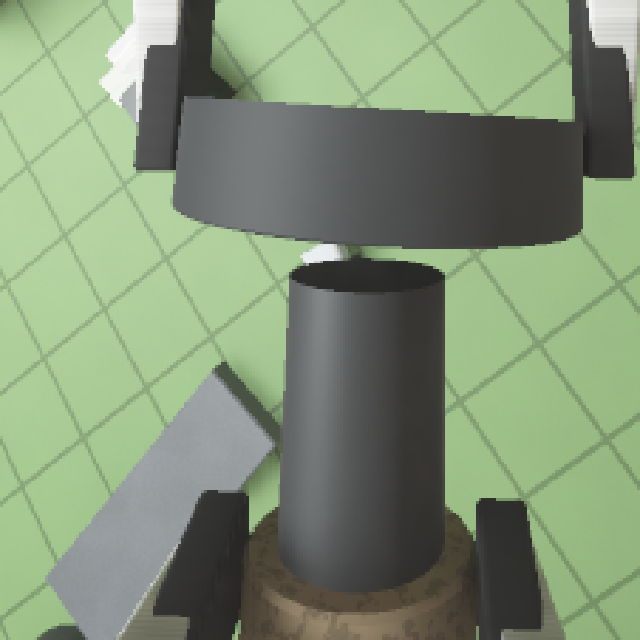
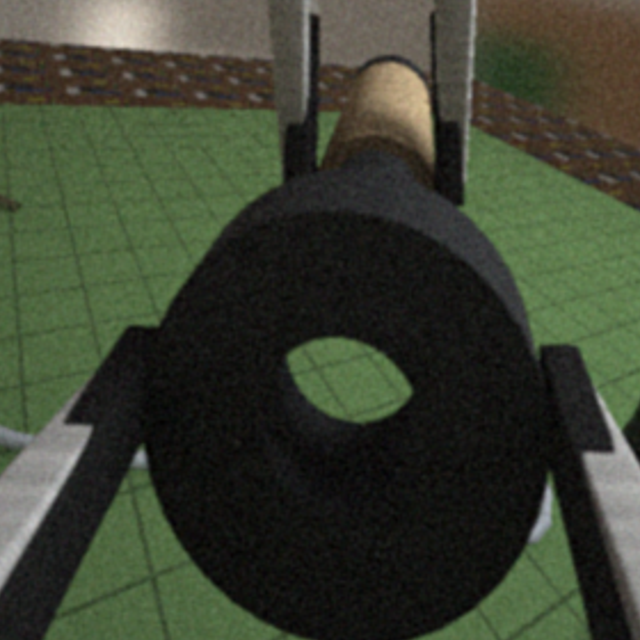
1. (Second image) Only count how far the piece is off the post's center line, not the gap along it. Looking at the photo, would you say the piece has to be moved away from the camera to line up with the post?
No
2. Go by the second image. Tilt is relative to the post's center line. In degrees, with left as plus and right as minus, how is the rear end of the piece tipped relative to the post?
+2°
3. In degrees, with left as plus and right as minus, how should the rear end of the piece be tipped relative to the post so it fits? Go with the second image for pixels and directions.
-2°
